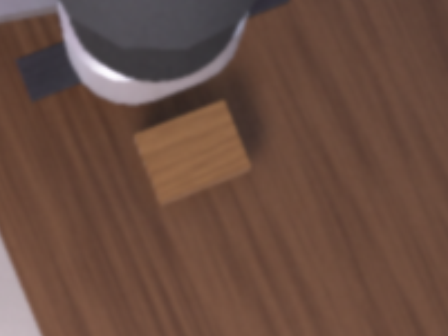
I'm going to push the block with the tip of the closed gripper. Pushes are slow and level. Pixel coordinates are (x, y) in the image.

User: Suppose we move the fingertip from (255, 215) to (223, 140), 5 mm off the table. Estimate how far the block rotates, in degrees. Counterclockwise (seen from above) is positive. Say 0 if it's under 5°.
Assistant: 45

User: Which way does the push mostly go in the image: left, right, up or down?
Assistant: up
